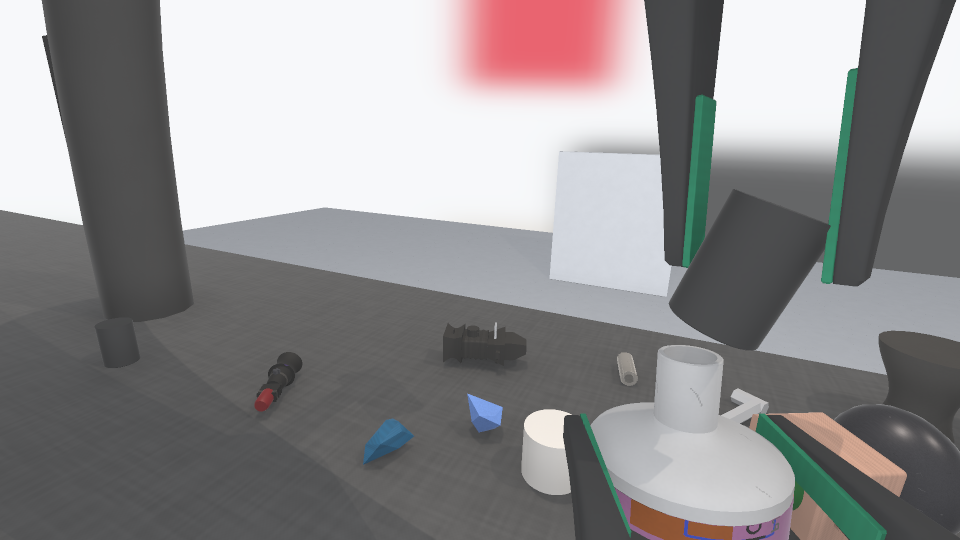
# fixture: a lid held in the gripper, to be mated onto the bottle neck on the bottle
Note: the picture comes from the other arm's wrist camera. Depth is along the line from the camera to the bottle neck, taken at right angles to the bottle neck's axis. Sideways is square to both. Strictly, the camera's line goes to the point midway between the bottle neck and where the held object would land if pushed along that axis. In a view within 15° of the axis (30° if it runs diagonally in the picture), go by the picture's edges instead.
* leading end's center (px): (711, 324)
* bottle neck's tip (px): (689, 354)
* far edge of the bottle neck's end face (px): (691, 345)
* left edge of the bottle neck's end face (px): (658, 349)
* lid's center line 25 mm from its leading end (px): (779, 213)
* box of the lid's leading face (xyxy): [668, 300, 757, 351]
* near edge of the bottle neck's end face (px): (688, 363)
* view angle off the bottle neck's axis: 72°
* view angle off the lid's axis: 75°
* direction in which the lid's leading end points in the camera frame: [-0.32, 0.88, 0.36]
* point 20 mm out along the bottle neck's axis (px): (696, 268)
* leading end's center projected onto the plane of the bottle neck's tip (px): (707, 368)

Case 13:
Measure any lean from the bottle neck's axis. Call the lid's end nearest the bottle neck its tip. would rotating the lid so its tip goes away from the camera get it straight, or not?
no

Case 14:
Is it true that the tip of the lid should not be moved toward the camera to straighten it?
No

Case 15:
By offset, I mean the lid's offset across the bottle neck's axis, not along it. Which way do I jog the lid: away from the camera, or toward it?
away

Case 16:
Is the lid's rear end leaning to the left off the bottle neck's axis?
no

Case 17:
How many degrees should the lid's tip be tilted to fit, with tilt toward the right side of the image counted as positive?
23°

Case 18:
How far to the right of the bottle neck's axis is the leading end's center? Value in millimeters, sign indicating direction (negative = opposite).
3.7

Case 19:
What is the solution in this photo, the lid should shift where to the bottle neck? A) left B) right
A
